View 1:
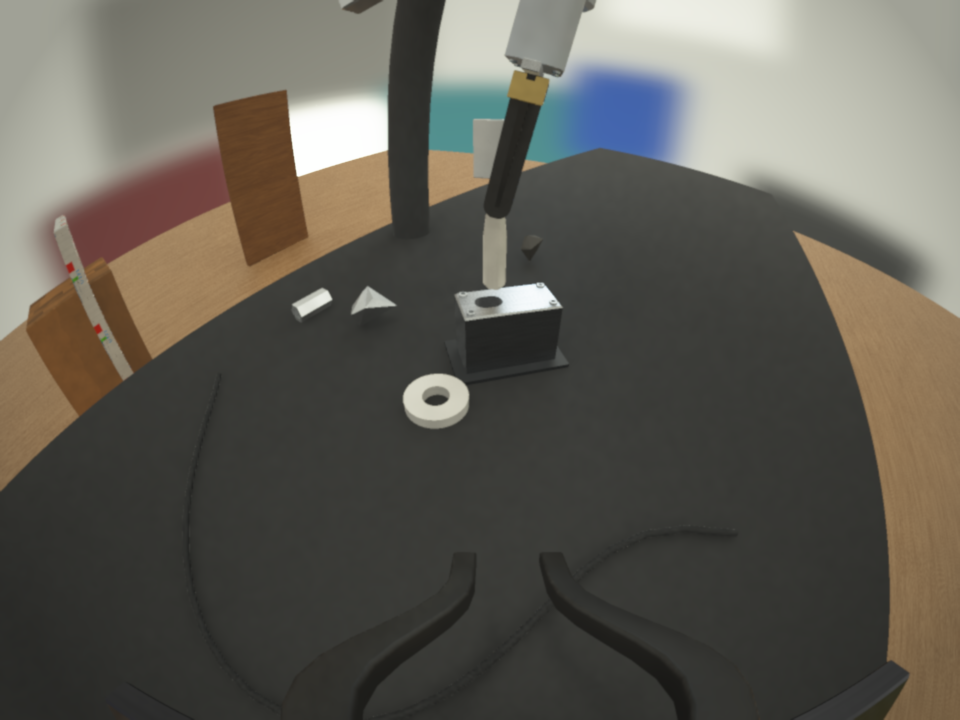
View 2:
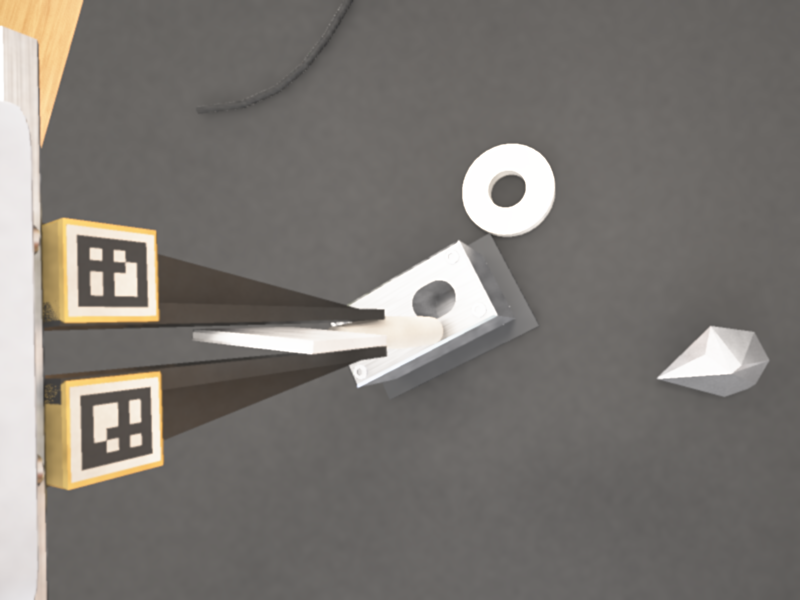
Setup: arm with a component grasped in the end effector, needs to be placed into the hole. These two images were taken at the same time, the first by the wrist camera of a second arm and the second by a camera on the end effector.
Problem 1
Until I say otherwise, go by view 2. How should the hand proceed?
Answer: Roll the component 31° anticlockwise, as seen from its tail end. Move the component 13 mm toward the top of the picture. Then push it straight in.
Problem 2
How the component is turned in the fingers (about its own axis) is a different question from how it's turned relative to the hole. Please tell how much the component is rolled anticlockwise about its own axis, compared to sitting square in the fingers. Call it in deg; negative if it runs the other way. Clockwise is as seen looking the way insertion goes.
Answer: -8
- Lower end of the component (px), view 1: (494, 287)
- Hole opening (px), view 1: (488, 301)
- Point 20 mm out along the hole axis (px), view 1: (488, 277)
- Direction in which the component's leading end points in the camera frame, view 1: [-0.01, 0.79, 0.62]
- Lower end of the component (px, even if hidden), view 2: (427, 330)
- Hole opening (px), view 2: (433, 300)
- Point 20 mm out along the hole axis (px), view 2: (418, 297)
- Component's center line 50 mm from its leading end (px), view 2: (381, 333)
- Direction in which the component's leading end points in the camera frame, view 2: [0.35, 0.04, 0.93]
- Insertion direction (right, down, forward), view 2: [0.36, 0.06, 0.93]
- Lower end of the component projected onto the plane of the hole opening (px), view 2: (430, 330)
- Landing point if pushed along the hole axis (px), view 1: (493, 293)
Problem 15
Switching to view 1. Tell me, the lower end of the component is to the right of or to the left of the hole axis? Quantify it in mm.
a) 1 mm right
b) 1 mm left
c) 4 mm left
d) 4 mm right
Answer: d
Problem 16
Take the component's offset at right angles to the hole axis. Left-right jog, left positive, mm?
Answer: 4 mm
